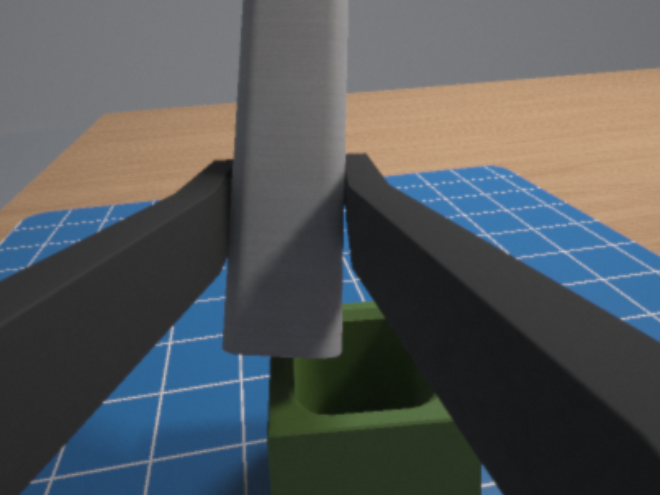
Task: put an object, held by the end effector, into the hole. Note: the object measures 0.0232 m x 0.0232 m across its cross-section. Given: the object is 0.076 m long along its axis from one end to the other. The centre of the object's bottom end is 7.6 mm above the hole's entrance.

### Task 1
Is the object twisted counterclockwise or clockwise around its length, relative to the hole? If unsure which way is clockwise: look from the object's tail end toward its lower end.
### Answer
Clockwise
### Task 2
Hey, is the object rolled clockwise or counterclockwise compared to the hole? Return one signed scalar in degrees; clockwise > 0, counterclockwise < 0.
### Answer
4
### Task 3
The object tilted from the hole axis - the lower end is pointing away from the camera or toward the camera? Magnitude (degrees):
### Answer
22° toward
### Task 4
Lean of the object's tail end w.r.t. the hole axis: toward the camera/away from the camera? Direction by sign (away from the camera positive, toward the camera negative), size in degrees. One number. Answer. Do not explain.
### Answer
22
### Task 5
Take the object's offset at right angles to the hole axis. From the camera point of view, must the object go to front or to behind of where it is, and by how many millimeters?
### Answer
To behind, 5 mm
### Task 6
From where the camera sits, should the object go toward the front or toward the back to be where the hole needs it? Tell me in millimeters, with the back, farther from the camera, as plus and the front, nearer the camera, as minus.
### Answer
+5 mm
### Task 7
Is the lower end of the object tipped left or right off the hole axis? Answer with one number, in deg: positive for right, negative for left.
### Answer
-5
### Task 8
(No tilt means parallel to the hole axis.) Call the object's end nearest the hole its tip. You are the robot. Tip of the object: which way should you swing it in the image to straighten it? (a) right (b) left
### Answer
a
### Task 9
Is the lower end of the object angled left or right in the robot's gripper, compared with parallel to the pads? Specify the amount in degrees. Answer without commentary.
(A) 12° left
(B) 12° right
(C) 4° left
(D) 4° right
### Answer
C
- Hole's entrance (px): (359, 353)
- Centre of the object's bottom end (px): (284, 340)
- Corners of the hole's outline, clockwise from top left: (292, 318), (409, 309), (445, 397), (294, 410)
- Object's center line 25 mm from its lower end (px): (289, 216)
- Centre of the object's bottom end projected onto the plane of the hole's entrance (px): (286, 372)
